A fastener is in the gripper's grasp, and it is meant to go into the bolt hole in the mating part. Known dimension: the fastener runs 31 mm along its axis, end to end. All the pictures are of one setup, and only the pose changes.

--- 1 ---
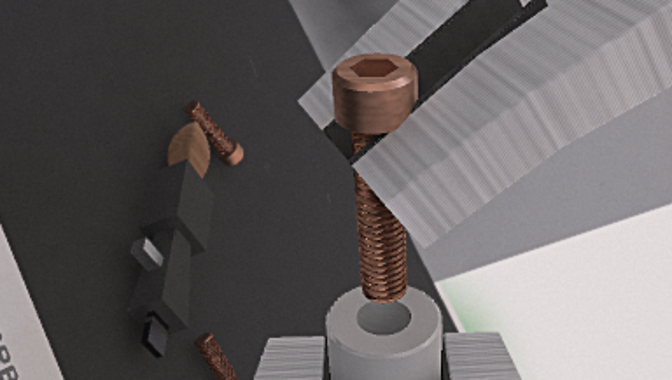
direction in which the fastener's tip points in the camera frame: [0.04, 0.83, 0.56]
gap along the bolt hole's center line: 4.4 mm

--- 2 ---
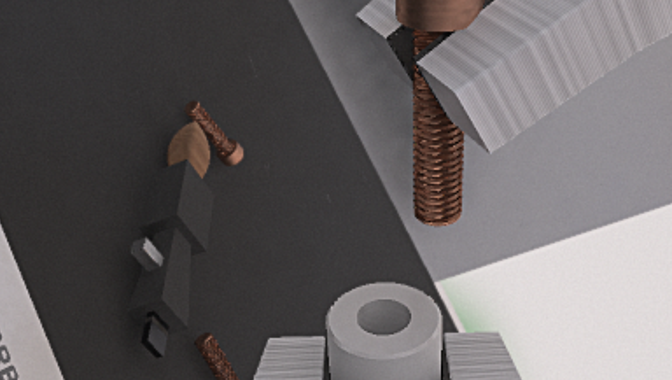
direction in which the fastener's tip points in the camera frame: [0.03, 0.83, 0.56]
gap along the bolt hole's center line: 15.3 mm

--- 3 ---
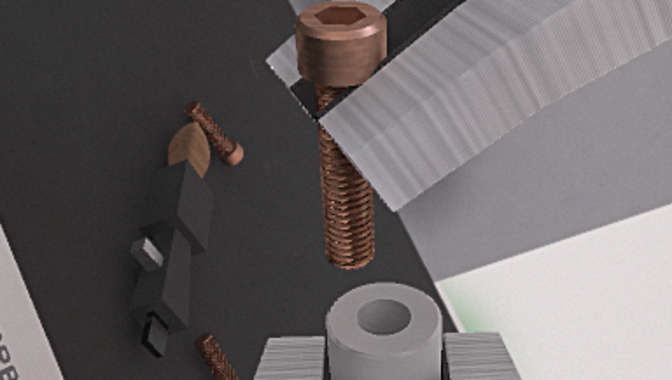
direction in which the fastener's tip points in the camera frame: [0.01, 0.81, 0.59]
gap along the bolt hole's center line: 11.4 mm

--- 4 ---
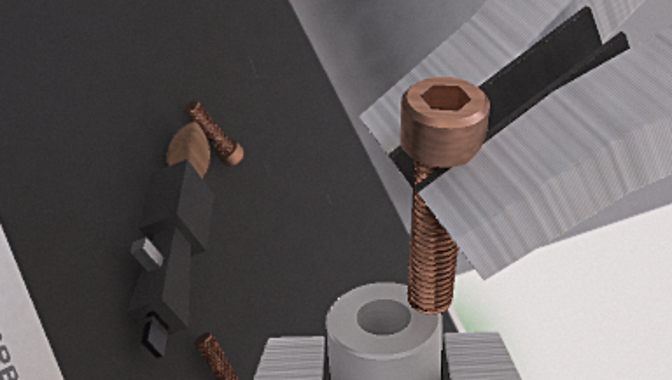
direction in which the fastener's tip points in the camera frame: [-0.02, 0.75, 0.66]
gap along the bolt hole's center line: 3.2 mm
